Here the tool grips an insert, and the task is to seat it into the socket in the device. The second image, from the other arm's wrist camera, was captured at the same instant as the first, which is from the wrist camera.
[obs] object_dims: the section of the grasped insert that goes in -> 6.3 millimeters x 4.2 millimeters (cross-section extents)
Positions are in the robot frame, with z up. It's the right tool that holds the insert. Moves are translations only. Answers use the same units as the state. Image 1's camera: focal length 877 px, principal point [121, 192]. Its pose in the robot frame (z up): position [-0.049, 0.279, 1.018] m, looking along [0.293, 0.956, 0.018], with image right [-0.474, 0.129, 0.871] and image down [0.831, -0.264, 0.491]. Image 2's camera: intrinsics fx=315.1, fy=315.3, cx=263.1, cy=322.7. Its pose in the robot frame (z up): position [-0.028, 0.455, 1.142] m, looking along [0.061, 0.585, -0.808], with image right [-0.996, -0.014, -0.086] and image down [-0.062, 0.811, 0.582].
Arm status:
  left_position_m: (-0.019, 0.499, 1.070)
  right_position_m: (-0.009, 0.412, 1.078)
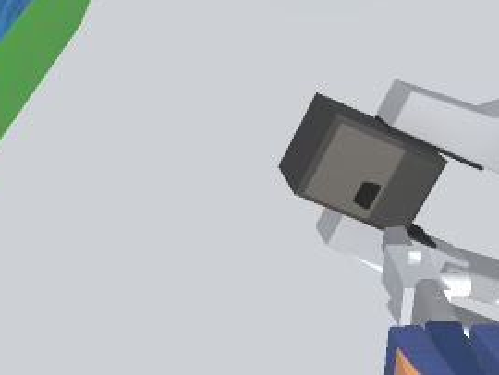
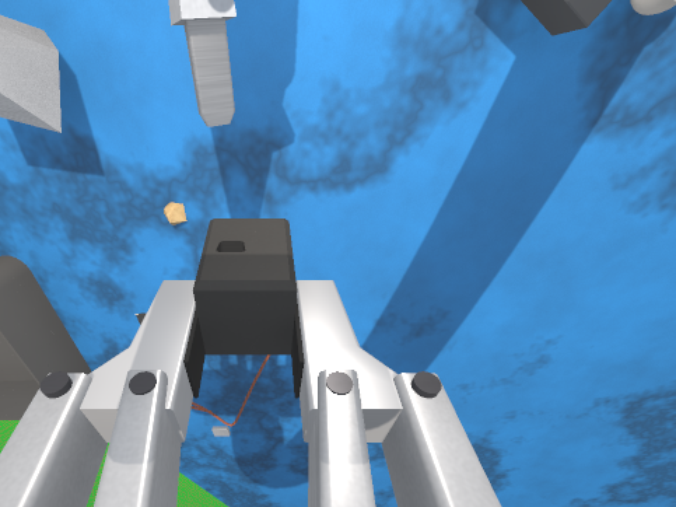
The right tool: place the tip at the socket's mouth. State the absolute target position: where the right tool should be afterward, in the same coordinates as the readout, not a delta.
(-0.010, 0.436, 1.075)

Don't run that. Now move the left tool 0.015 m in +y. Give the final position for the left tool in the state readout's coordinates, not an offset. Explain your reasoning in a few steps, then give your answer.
Now at (-0.019, 0.499, 1.070)
Move by (0.000, 0.015, 0.000)
x: -0.019 + 0.000 = -0.019
y: 0.499 + 0.015 = 0.514
z: 1.070 + 0.000 = 1.070
Answer: (-0.019, 0.514, 1.070)
